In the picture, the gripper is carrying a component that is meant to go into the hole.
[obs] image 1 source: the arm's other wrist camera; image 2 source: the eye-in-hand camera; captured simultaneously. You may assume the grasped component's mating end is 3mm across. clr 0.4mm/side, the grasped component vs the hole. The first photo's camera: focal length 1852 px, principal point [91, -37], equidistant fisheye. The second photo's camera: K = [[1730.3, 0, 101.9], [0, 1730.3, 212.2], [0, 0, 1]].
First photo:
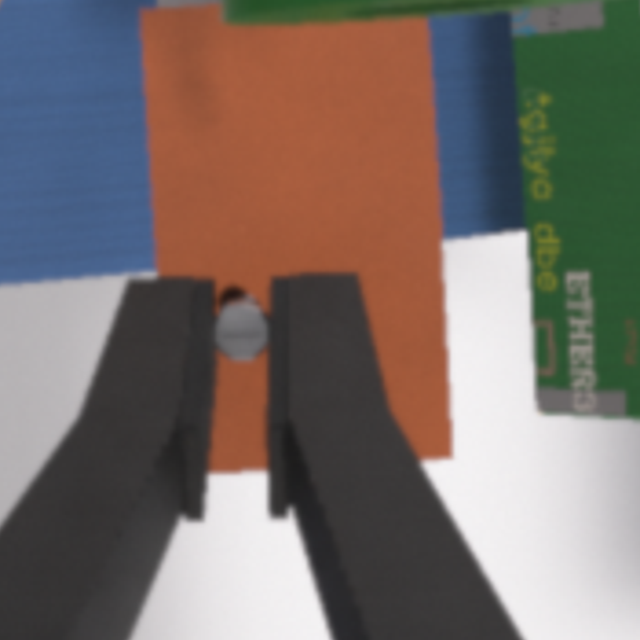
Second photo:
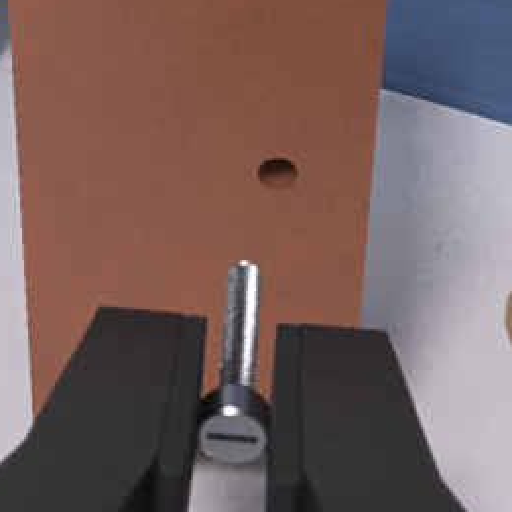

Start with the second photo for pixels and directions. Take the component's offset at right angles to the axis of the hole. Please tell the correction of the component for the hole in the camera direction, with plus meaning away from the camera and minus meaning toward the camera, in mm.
-0.6 mm
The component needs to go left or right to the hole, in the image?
Right
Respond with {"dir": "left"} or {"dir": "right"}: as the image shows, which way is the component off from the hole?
{"dir": "left"}
